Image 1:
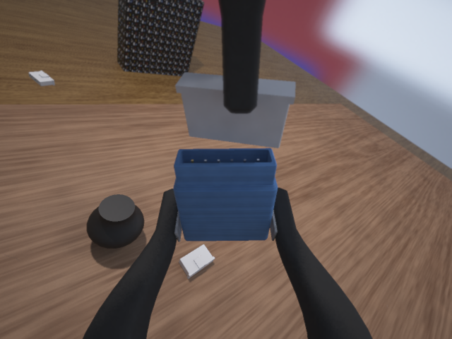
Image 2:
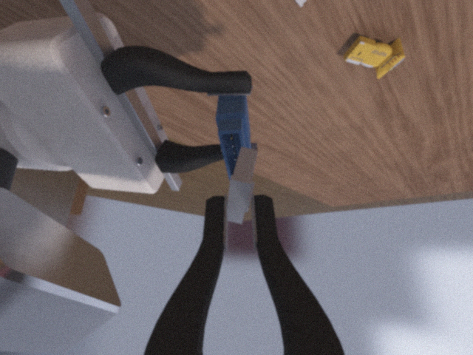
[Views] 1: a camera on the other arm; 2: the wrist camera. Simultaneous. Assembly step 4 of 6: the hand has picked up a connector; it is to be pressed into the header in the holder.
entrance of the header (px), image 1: (225, 156)
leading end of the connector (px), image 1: (234, 135)
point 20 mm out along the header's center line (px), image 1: (224, 92)
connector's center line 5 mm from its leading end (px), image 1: (234, 123)
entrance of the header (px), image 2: (234, 159)
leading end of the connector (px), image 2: (245, 171)
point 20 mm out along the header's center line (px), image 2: (233, 196)
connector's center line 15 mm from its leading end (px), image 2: (238, 199)
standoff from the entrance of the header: 0.005 m
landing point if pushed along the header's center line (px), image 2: (245, 163)
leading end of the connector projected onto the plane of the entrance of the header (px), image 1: (234, 148)
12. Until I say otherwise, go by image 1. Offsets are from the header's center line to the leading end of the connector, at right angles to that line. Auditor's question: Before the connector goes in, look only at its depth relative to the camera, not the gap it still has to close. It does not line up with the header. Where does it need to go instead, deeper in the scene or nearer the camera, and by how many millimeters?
Nearer the camera, 4 mm
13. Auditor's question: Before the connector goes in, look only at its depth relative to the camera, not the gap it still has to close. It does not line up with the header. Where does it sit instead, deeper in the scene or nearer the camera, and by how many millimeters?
Deeper in the scene, 4 mm
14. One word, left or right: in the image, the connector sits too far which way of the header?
right
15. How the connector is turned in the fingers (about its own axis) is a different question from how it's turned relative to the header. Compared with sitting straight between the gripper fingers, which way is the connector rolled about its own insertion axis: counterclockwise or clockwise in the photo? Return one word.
clockwise
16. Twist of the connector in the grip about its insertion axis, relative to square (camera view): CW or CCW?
CW
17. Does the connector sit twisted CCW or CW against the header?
It sits twisted 13° CW.
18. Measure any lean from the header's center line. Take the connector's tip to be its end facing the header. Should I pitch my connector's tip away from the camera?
No.
